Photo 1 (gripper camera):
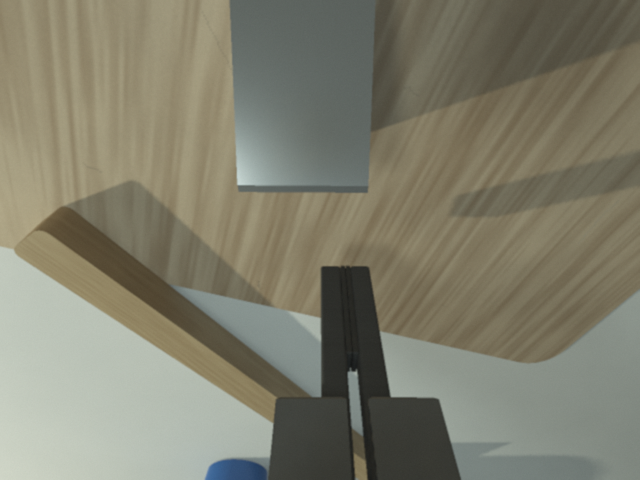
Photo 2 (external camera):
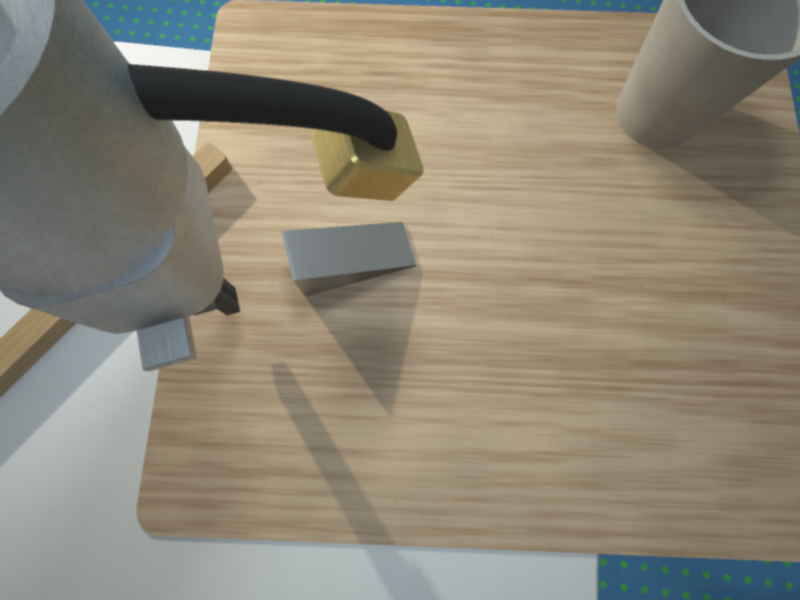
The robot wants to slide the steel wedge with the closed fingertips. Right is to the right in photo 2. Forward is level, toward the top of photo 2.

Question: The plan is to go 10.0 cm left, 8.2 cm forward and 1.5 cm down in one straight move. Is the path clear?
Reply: No
